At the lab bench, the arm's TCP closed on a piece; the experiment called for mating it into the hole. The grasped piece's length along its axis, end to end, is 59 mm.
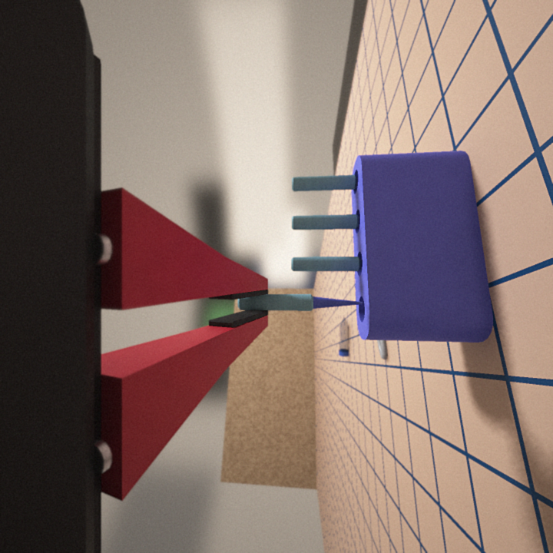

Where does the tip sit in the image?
[362, 303]
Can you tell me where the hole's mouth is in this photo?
[361, 309]
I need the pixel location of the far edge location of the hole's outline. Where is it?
[358, 308]
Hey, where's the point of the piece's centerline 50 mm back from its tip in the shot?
[257, 302]
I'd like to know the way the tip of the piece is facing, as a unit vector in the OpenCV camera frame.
[1.00, 0.00, -0.10]
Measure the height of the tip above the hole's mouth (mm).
2.3 mm
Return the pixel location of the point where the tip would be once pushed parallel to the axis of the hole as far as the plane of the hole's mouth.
[367, 303]
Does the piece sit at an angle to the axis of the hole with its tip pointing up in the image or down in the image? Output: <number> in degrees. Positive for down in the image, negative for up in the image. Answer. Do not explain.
0
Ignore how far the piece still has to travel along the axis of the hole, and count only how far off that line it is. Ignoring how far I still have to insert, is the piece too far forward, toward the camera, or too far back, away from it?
It's too far forward.
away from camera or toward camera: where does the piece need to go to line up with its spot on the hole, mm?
away from camera, 11.7 mm
